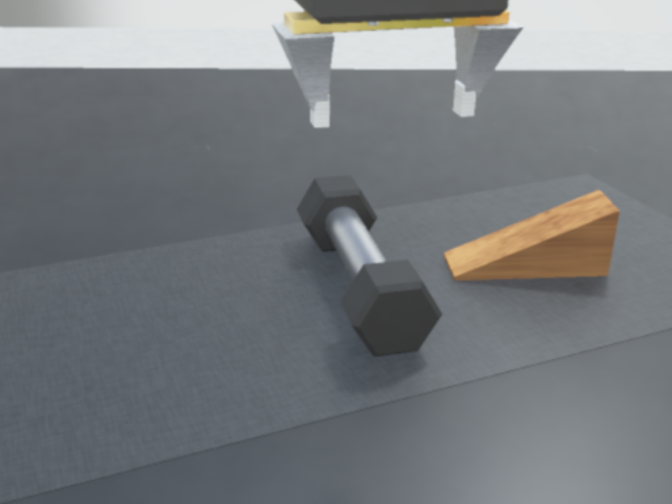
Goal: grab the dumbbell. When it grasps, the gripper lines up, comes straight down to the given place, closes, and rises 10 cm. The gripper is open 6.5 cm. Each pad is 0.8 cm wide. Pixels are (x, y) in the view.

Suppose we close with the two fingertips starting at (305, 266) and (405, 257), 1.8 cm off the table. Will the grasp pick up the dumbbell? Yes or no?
Yes
